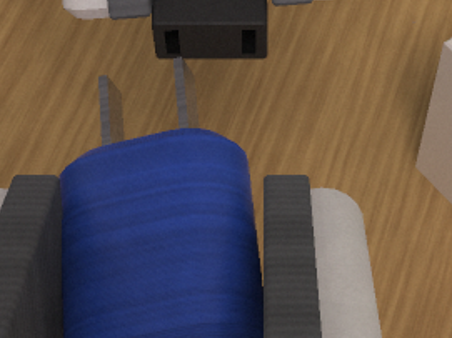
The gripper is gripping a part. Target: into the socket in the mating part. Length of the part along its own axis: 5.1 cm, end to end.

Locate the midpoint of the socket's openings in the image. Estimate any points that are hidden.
[210, 42]
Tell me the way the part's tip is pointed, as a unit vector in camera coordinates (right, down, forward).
[-0.14, -0.88, 0.46]
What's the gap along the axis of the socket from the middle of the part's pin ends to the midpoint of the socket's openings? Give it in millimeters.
7 mm
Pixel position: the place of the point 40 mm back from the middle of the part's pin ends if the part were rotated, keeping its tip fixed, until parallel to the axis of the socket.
[136, 304]
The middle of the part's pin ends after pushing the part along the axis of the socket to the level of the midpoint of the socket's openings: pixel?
[148, 39]
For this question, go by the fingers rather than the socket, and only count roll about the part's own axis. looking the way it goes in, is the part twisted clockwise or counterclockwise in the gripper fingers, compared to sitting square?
counterclockwise
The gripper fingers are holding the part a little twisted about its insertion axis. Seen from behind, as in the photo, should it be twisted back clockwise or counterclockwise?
Clockwise
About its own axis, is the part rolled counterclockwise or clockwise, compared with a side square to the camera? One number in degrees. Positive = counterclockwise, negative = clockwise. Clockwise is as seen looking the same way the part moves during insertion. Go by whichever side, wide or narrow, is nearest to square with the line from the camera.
18
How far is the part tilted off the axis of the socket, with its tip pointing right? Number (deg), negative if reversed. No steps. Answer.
-6
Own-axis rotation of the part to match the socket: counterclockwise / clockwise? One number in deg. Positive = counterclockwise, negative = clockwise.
-16
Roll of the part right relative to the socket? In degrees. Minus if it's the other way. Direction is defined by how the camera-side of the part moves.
-16
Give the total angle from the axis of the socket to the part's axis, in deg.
6°
